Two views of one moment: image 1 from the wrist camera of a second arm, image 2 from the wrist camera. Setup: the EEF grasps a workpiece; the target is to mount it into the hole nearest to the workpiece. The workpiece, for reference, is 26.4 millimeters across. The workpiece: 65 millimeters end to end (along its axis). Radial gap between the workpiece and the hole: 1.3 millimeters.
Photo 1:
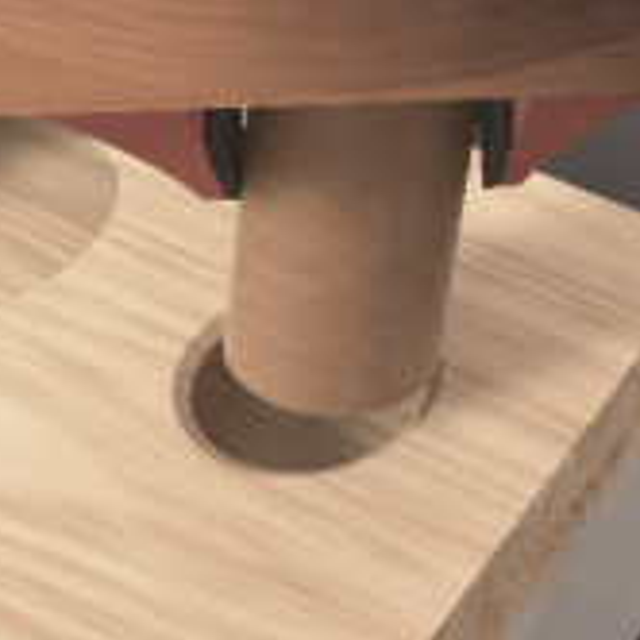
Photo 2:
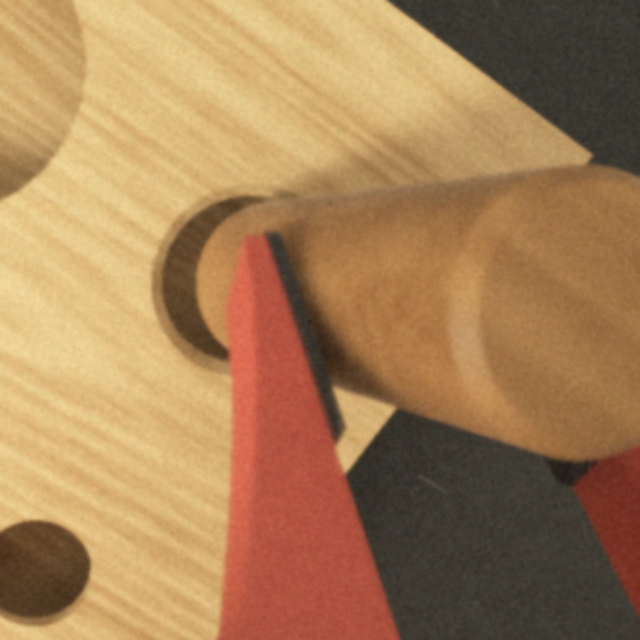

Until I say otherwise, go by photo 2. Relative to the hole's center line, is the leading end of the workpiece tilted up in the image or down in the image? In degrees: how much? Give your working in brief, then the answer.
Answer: Leading end at x=269, y=282
50 mm back along its center line: x=478, y=302
If it were straight, that would be at x=417, y=371
The difference has a component of 67.3 px up in the image
At about 9.28 px/mm, that's 67.3 / 9.28 = 7.3 mm
Its back end leans asin(7.3 / 50) = 8° that way, so its leading end points down in the image
Answer: Down, 8°

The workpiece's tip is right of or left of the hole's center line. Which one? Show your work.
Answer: Leading end at x=269, y=282, hole at x=249, y=282
Gap along the axis ≈ 2.4 mm
Pushed straight in, it lands at x=265, y=280
Its miss has a component of 16.1 px right
Scale that way ≈ 5.95 px/mm
Offset = 16.1 / 5.95 = 2.7 mm
Answer: Right

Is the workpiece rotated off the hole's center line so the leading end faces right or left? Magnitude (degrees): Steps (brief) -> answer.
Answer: Leading end at x=269, y=282
50 mm back along its center line: x=478, y=302
If it were straight, that would be at x=417, y=371
The difference has a component of 60.3 px right
At about 9.44 px/mm, that's 60.3 / 9.44 = 6.4 mm
Its back end leans asin(6.4 / 50) = 7° that way, so its leading end points left
Answer: Left, 7°
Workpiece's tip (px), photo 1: x=331, y=357
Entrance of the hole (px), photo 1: x=309, y=374
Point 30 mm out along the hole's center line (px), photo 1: x=300, y=190
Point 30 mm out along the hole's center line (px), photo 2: x=314, y=324
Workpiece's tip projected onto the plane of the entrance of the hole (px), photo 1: x=332, y=371
